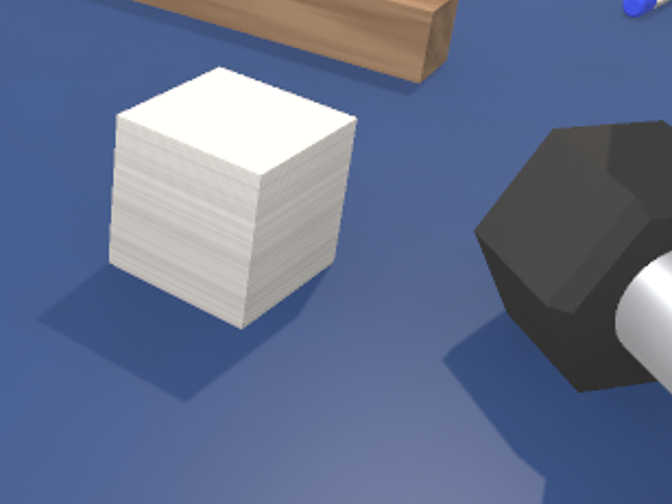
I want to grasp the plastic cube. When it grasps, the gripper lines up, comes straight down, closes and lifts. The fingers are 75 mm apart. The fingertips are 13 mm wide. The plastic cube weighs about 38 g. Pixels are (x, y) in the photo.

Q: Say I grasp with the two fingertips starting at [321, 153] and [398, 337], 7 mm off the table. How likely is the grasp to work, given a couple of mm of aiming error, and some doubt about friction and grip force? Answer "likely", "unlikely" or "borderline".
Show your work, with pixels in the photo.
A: Way in: clear.
The fingers overlap it by 28 mm from their tips.
They only catch its edge, so the first finger pushes it aside.
Answer: unlikely
